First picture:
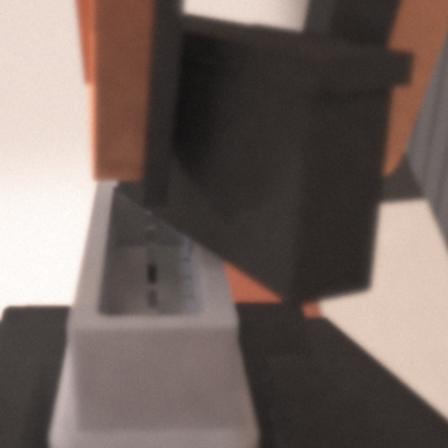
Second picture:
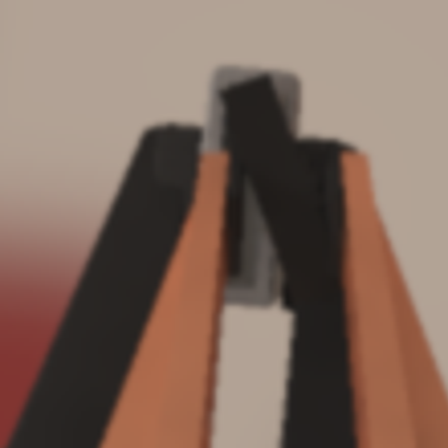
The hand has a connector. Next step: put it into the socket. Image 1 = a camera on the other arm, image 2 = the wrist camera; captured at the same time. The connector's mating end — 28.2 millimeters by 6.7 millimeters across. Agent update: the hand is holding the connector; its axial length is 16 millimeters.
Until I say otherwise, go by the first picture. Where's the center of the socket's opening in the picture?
(151, 236)

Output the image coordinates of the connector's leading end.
(224, 233)

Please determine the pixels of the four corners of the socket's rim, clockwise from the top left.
(113, 185), (188, 184), (209, 315), (95, 317)

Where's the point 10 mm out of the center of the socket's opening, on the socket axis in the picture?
(149, 112)

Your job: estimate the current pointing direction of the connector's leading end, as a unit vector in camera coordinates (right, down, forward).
[-0.01, 0.94, 0.33]

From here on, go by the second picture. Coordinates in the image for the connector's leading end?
(281, 191)

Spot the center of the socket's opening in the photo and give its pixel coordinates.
(241, 185)

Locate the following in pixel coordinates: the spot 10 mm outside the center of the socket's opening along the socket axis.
(237, 183)

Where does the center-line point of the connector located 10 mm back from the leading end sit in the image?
(281, 189)

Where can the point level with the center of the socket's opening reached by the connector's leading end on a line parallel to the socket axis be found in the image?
(282, 191)

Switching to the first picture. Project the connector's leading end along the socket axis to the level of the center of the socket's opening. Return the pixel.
(224, 236)

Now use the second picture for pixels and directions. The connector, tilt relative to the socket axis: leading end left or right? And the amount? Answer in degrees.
1 deg left

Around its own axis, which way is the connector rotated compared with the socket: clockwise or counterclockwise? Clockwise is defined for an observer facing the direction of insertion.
Counterclockwise

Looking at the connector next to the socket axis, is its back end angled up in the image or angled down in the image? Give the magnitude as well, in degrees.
0 deg

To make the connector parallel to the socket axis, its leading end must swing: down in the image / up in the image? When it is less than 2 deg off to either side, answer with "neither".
neither

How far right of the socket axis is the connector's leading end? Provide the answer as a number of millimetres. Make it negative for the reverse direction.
5.7

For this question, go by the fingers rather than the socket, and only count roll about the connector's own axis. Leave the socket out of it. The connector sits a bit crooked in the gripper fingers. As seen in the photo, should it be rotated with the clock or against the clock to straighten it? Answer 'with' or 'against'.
with

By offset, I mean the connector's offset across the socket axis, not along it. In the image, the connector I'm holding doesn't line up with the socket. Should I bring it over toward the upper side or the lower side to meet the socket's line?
upper

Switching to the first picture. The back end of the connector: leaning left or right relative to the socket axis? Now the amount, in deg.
1 deg right
